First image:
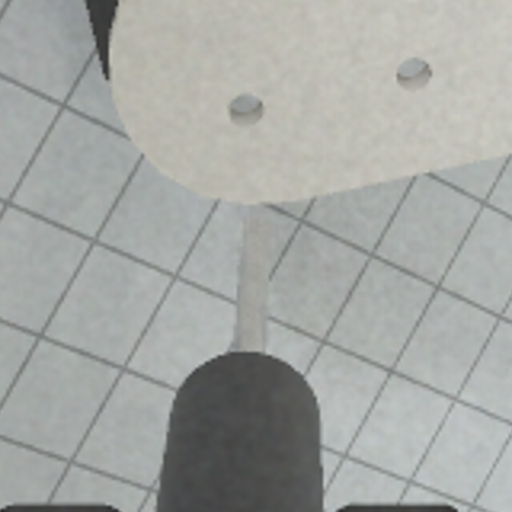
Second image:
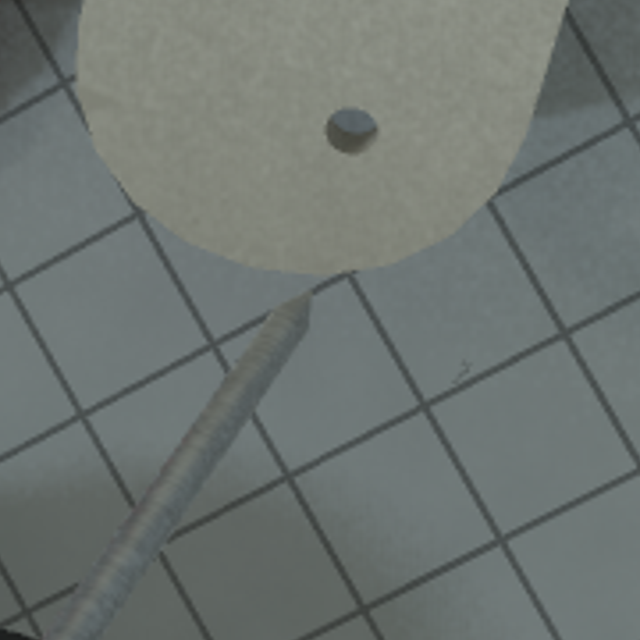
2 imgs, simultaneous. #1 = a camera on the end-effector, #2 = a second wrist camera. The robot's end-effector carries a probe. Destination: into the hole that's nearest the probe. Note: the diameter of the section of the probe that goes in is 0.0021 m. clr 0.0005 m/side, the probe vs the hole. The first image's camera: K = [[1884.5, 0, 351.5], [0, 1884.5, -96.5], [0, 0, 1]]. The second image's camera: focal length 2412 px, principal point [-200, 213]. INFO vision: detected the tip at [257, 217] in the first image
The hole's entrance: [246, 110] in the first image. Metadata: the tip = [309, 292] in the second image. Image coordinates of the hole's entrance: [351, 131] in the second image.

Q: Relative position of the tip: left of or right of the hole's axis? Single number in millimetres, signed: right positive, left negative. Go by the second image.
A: -0.4
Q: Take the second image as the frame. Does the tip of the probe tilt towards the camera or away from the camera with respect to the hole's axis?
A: Towards
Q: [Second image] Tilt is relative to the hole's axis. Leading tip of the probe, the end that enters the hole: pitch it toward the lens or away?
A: Away
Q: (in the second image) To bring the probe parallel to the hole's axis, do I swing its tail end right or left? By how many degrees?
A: Right, 12°
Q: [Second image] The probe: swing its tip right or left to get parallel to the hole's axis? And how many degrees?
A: Left, 12°
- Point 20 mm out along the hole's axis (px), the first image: [262, 226]
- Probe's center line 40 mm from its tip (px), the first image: [244, 443]
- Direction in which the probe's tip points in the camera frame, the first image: [-0.03, -0.15, 0.99]
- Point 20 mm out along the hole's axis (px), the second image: [316, 298]
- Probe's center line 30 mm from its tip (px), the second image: [88, 613]
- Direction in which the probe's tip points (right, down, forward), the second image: [0.48, -0.45, 0.75]
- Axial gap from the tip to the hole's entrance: 19.1 mm
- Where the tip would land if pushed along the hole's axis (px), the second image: [344, 134]
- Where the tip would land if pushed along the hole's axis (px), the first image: [241, 107]
